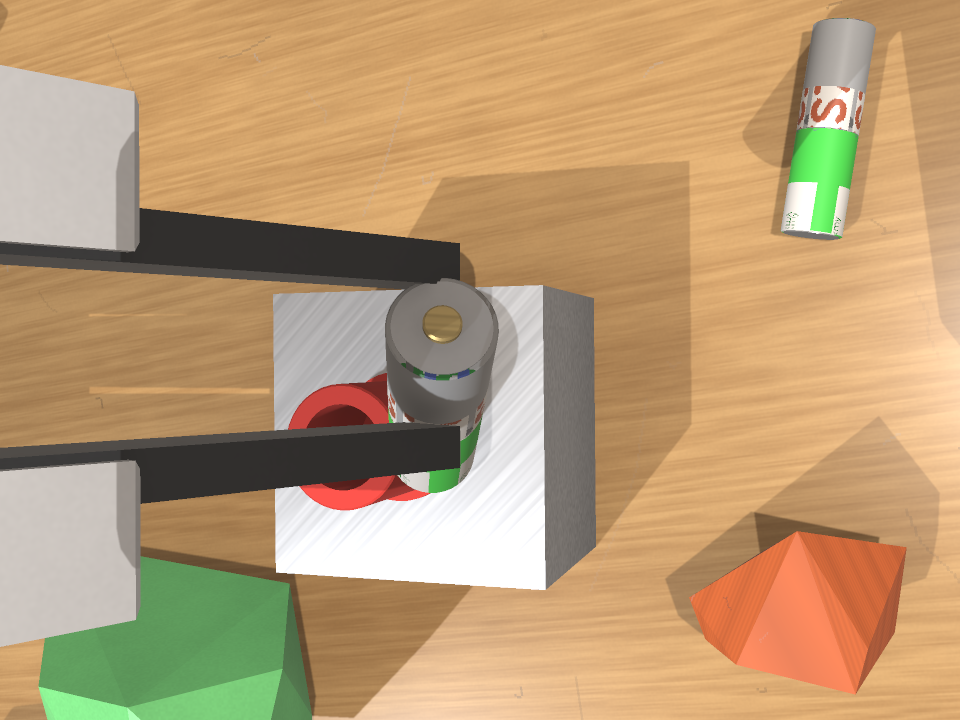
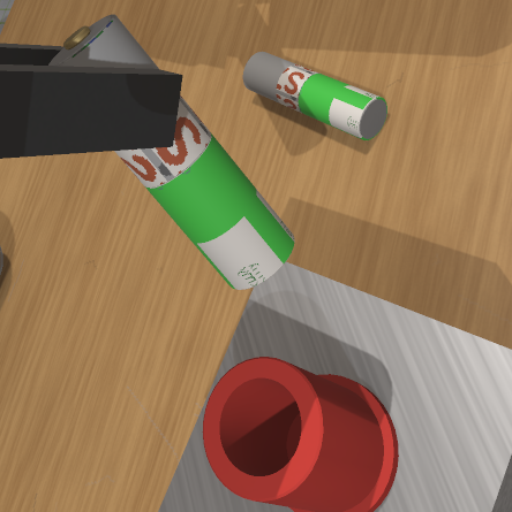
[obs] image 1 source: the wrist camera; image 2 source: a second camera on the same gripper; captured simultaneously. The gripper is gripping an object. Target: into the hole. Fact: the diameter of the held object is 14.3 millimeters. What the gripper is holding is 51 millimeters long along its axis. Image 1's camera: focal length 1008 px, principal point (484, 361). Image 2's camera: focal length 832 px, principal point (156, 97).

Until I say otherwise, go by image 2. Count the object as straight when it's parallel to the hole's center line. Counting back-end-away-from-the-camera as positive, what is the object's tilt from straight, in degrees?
25 degrees
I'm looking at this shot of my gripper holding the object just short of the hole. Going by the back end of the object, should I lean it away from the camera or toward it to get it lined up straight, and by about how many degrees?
Toward the camera, 25°
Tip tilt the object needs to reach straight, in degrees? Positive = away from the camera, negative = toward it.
+25°
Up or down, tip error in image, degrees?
Down 22°
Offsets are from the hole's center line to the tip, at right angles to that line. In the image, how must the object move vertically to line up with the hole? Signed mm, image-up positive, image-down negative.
-26.6 mm
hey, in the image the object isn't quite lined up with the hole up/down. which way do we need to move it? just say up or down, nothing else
down
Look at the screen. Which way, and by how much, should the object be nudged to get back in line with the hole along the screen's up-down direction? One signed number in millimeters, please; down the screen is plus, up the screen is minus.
+26.6 mm
